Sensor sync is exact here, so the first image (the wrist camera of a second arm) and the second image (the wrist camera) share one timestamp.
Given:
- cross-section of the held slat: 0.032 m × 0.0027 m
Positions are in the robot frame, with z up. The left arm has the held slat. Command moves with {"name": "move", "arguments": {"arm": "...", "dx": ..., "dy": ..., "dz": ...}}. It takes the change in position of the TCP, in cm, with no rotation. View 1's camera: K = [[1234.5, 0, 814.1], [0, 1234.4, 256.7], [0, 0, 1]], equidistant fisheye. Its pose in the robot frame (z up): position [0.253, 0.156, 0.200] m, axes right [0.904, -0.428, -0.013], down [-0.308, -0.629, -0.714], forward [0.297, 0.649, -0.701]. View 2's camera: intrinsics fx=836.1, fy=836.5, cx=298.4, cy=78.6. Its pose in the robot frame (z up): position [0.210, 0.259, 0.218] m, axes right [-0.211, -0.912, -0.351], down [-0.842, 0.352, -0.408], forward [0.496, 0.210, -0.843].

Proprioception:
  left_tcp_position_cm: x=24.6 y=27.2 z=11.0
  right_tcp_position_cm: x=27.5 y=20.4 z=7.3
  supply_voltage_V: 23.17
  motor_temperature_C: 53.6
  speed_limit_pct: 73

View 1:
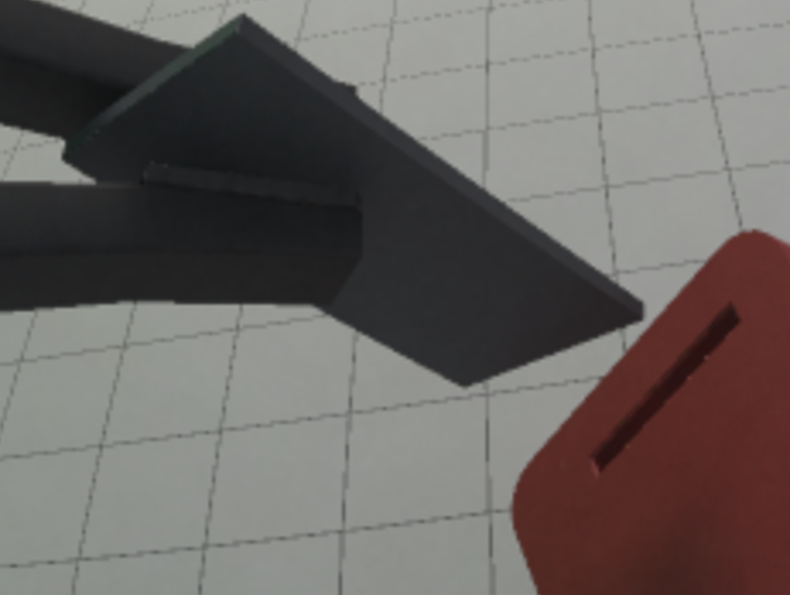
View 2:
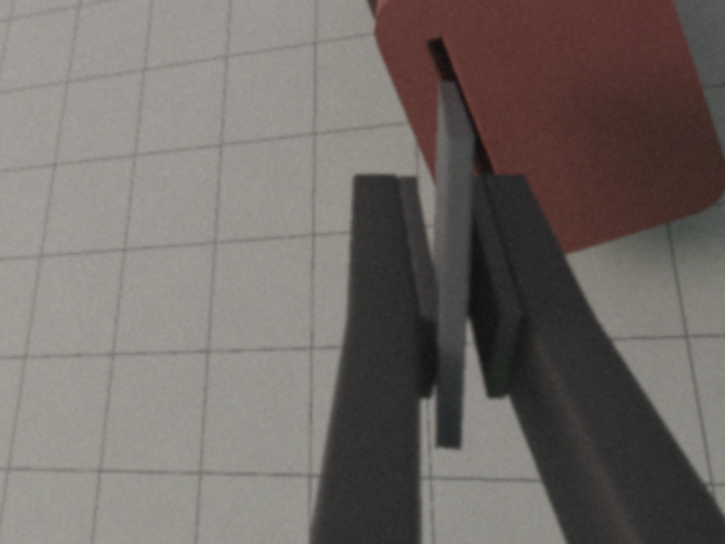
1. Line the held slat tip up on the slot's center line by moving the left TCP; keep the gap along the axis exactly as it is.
{"name": "move", "arguments": {"arm": "left", "dx": 0.3, "dy": -0.6, "dz": 0.2}}
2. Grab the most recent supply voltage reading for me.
23.17 V
